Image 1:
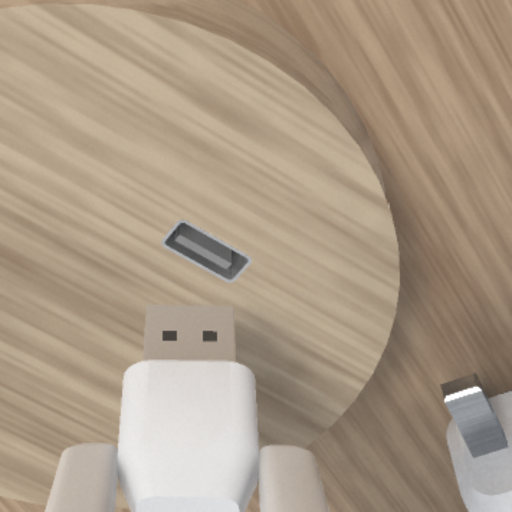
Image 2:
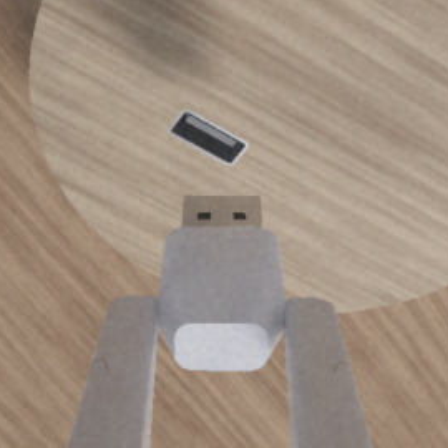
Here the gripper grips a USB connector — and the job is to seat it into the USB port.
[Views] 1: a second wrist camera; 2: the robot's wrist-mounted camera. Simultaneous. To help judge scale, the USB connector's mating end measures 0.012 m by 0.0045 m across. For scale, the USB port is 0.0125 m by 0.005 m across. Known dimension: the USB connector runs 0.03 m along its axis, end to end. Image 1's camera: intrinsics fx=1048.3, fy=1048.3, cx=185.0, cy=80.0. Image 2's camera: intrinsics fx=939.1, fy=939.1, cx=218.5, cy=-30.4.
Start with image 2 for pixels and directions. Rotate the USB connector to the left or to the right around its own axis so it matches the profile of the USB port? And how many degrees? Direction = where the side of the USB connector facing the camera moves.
34 degrees right

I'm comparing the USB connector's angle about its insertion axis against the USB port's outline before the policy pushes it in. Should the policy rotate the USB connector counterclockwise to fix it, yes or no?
No.

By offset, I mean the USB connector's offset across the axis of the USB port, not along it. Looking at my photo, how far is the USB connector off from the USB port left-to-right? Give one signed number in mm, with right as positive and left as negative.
+2.2 mm

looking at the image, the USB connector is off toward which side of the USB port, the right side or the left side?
the right side

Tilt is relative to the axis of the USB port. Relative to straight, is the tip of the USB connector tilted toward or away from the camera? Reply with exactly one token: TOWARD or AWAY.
AWAY

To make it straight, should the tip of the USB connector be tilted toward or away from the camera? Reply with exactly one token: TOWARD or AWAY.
TOWARD

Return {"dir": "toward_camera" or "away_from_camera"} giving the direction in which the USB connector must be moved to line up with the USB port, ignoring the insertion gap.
{"dir": "toward_camera"}

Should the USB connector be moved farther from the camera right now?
No

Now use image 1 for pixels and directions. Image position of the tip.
(190,315)

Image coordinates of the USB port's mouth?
(206,251)

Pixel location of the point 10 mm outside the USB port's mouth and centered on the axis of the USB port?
(206,294)

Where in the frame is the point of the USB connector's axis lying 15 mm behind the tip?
(188,404)

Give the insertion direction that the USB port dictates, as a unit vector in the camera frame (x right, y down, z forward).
[0.02, -0.47, 0.88]

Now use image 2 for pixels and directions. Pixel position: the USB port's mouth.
(208,137)

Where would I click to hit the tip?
(221,207)

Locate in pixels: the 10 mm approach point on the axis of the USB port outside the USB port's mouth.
(207,174)

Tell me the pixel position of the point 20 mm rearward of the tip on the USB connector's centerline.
(221,291)

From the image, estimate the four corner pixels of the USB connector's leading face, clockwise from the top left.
(183,194), (260,195), (260,219), (183,219)

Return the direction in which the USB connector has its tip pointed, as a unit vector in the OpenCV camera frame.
[0.01, -0.34, 0.94]

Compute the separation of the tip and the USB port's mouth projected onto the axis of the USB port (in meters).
0.0162

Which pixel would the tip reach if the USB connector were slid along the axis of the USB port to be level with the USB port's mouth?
(221,144)

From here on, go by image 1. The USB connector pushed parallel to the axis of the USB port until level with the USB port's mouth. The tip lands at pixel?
(192,244)

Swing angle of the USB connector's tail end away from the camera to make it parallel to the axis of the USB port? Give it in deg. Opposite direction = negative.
-6

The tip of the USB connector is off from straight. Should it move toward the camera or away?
away

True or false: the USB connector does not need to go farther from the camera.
False

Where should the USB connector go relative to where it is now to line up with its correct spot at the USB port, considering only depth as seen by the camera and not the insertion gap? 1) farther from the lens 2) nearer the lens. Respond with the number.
1

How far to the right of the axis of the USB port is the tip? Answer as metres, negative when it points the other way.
-0.0022

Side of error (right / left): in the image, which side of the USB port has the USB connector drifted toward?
Left
